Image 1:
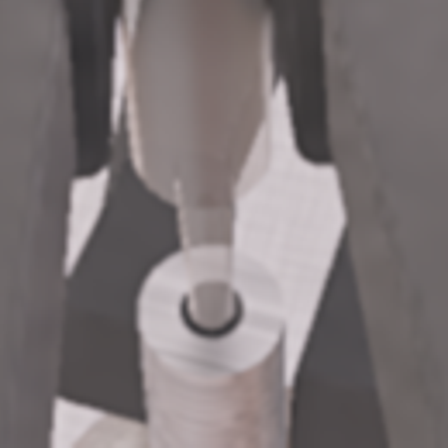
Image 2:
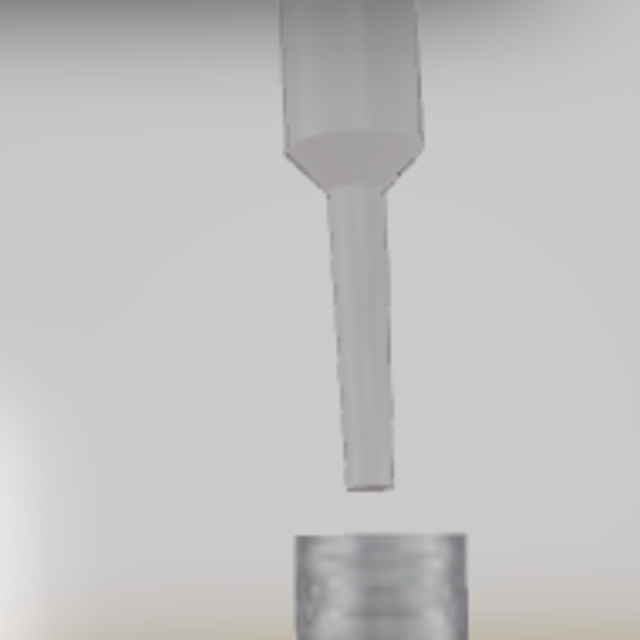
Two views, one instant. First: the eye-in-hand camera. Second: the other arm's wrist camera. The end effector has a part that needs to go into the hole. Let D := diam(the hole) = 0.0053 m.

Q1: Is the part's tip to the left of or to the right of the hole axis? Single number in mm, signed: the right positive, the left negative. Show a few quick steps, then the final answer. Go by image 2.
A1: Tip at [370, 488], hole at [380, 534]
Gap along the axis ≈ 3.2 mm
Pushed straight in, it lands at [371, 534]
Its miss has a component of 9.0 px to the left
Scale that way ≈ 14.46 px/mm
Offset = 9.0 / 14.46 = 0.6 mm
Answer: -0.6
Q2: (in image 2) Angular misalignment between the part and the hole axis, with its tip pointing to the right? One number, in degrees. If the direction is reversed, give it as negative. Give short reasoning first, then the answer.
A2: Tip at [370, 488]
30 mm back along its center line: [351, 74]
If it were straight, that would be at [363, 61]
The difference has a component of 13.2 px to the left
At about 14.09 px/mm, that's 13.2 / 14.09 = 0.9 mm
Its back end leans asin(0.9 / 30) = 2° that way, so its tip points to the right
Answer: 2
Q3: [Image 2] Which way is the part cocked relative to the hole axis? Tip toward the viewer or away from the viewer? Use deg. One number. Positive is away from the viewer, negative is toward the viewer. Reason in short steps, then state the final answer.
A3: Tip at [370, 488]
30 mm back along its center line: [351, 74]
If it were straight, that would be at [363, 61]
The difference has a component of 10.3 px away from the viewer
At about 3.4 px/mm, that's 10.3 / 3.4 = 3.0 mm
Its back end leans asin(3.0 / 30) = 6° that way, so its tip points toward the viewer
Answer: -6
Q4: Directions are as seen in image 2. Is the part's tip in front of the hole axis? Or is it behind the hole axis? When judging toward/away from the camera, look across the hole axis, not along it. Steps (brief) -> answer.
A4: Image 2: tip at [370, 488], hole at [380, 534]
Image 1: tip at [211, 307], hole at [211, 309]
Let g be the gap along the axis, d the offset away from image 2's camera, and s the offset to the right in image 2
s ≈ -0.6 mm
In image 2 it looks 3.2 mm out along the axis: 1.0 g - 0.01 d = 3.2
In image 1 it looks 0.1 mm out along the axis: 0.54 g - 0.8 d + 0.28 s = 0.1
Solving: g = 3.2 mm, d = 1.8 mm
Answer: behind
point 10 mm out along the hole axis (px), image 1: [208, 235]
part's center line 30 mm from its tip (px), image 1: [199, 100]
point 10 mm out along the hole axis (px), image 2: [377, 389]
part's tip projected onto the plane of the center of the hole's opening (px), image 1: [212, 330]
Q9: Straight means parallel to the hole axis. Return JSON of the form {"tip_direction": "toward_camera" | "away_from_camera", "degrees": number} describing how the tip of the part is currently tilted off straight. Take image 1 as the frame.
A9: {"tip_direction": "away_from_camera", "degrees": 6}
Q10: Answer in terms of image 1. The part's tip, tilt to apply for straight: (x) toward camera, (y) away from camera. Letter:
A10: x
